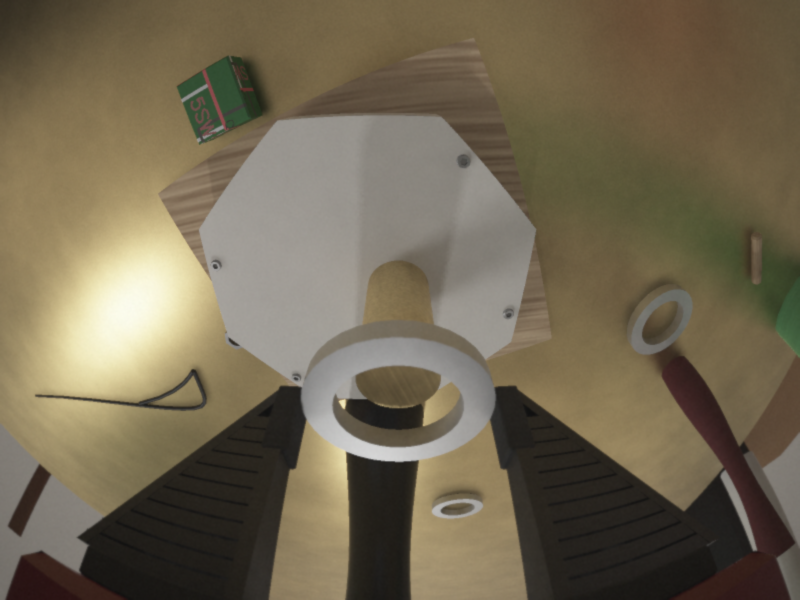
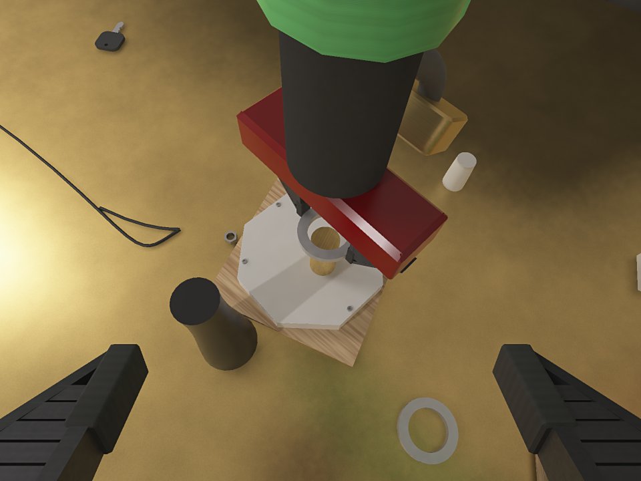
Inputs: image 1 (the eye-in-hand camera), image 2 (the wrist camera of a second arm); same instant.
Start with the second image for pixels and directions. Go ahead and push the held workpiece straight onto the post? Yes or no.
Yes. It's lined up and straight, so guide it straight on.
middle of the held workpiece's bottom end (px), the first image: [398, 393]
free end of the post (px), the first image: [398, 381]
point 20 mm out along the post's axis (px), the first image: [398, 455]
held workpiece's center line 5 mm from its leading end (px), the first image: [398, 411]
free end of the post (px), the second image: [325, 239]
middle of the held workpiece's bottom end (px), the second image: [327, 234]
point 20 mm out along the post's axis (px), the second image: [327, 225]
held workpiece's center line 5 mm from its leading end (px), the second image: [328, 230]
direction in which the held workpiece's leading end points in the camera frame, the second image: [-0.04, 0.44, 0.90]
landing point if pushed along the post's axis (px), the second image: [327, 238]
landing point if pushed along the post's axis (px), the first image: [398, 375]
